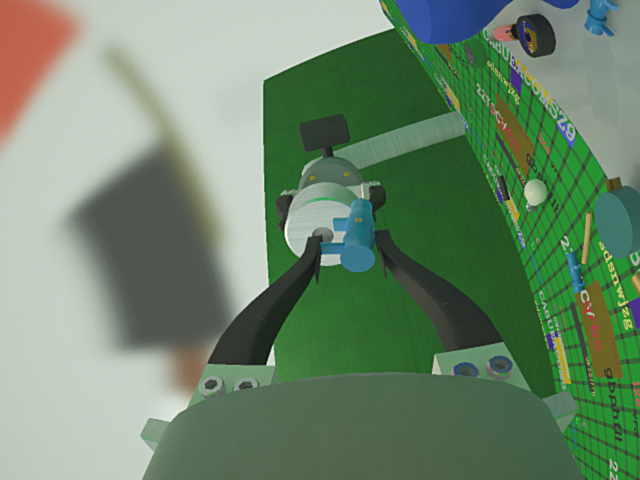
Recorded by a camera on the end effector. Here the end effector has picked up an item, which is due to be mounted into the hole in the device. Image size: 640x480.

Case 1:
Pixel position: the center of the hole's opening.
x=322, y=236
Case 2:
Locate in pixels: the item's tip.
x=361, y=206
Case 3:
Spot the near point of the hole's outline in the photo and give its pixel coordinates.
x=321, y=226
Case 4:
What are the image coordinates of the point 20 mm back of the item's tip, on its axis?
x=360, y=226
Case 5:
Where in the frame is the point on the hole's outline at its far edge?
x=323, y=245
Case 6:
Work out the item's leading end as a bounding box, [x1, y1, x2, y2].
[351, 198, 371, 215]
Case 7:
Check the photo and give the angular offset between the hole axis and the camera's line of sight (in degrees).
34
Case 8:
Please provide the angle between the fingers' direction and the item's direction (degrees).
14
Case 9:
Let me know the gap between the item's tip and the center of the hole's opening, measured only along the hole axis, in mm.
1.6
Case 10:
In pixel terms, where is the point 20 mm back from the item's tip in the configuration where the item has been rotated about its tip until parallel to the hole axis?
x=364, y=225
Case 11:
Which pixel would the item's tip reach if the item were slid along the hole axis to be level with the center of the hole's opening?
x=361, y=205
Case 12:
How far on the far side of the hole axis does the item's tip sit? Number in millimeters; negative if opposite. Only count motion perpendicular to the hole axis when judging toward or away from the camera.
-19.5
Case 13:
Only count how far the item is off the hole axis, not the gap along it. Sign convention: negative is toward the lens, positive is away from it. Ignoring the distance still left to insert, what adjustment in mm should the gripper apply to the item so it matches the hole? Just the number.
19.5
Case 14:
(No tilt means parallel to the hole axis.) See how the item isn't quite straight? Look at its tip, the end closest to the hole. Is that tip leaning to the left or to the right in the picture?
Right
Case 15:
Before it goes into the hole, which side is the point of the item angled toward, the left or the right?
It's angled toward the right.
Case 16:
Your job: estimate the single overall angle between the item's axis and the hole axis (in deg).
7
